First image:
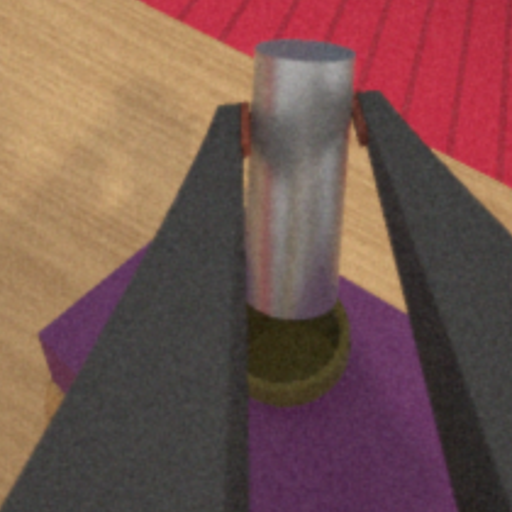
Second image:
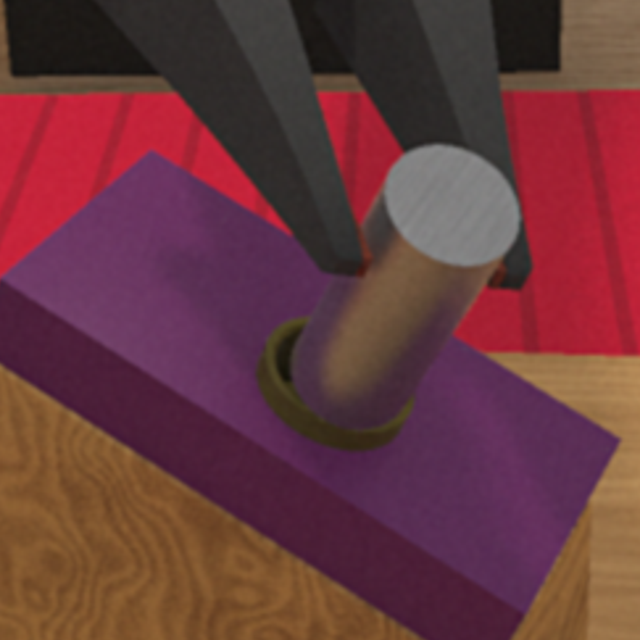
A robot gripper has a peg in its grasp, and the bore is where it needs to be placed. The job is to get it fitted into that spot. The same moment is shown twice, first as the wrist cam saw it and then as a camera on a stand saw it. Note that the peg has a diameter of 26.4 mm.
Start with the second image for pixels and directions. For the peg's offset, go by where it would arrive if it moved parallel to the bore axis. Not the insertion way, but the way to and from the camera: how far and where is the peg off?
7 mm too close to the camera
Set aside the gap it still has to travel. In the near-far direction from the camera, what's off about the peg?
It's too near the camera.
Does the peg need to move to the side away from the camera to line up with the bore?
Yes
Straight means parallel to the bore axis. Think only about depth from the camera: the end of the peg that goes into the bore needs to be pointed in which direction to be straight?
Toward the camera
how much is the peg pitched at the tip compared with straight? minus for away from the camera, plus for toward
-19°
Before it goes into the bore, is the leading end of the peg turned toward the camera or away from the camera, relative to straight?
away
